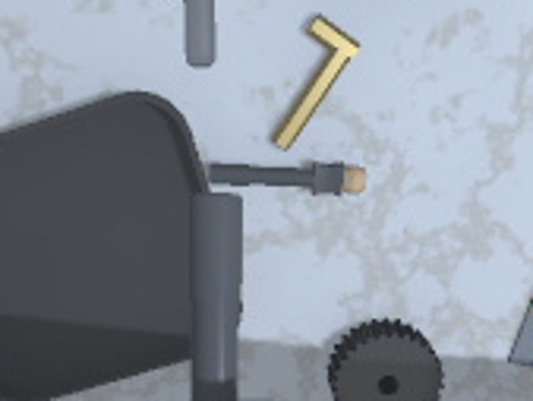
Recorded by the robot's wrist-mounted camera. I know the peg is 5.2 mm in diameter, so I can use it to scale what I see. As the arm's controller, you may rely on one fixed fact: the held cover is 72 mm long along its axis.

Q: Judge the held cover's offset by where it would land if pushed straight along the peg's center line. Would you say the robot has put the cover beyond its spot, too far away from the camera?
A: Yes
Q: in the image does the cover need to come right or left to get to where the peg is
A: left
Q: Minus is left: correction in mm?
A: -1.6 mm
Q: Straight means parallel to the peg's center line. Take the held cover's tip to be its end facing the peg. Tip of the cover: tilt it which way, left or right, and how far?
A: 2° to the left
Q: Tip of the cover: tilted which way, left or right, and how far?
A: 2° to the right
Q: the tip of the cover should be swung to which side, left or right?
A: left
